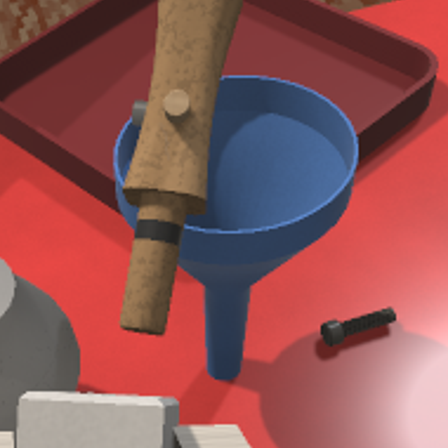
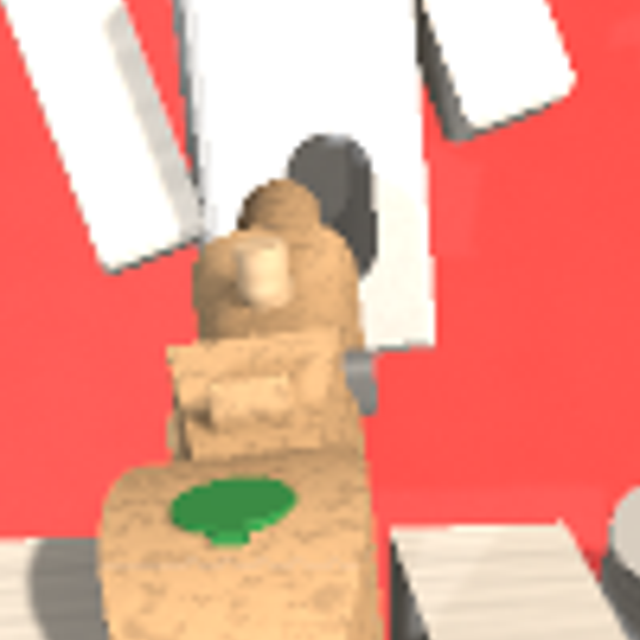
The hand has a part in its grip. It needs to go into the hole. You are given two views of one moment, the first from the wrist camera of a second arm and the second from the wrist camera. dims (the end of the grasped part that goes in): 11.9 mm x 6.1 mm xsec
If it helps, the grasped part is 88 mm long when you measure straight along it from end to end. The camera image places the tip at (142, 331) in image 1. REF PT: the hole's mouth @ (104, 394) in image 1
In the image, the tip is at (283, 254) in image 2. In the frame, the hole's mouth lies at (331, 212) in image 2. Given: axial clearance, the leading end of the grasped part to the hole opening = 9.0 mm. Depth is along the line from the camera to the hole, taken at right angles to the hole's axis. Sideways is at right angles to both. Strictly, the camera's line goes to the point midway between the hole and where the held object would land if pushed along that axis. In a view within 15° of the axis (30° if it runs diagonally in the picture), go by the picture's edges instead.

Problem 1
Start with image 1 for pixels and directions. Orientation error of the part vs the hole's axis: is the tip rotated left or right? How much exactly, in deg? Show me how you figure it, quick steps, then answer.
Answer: Tip at (142, 331)
30 mm back along its center line: (180, 113)
If it were straight, that would be at (154, 111)
The difference has a component of 26.0 px right
At about 7.38 px/mm, that's 26.0 / 7.38 = 3.5 mm
Its tail end leans asin(3.5 / 30) = 7° that way, so its tip points left
Answer: left, 7 degrees

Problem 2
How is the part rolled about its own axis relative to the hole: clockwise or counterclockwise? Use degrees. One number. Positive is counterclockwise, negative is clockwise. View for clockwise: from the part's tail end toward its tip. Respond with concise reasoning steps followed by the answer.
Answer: Across its tip, its midline runs from (121, 327) to (162, 334)
Matched to the hole, that would run from (121, 328) to (162, 334)
So it's rolled about 2° counterclockwise
Answer: 2
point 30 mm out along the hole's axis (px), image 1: (116, 177)
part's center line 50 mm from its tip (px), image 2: (270, 517)
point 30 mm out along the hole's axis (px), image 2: (385, 331)
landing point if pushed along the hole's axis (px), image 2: (271, 221)
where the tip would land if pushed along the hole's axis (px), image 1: (138, 396)

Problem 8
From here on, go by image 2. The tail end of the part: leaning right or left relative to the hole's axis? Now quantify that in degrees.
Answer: left, 7 degrees

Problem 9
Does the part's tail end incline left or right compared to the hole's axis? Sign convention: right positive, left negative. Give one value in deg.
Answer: -7
